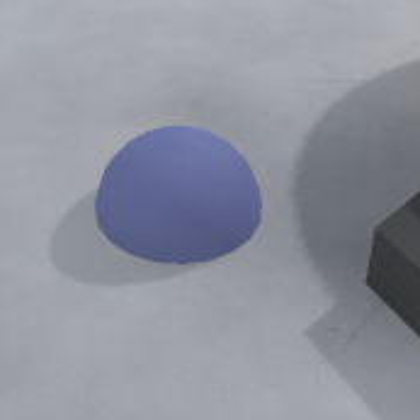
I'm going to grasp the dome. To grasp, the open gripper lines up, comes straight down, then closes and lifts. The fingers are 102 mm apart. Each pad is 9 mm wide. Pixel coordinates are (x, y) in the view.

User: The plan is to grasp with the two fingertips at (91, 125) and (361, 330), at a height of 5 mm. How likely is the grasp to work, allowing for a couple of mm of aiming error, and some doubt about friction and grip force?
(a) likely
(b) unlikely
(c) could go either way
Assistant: a
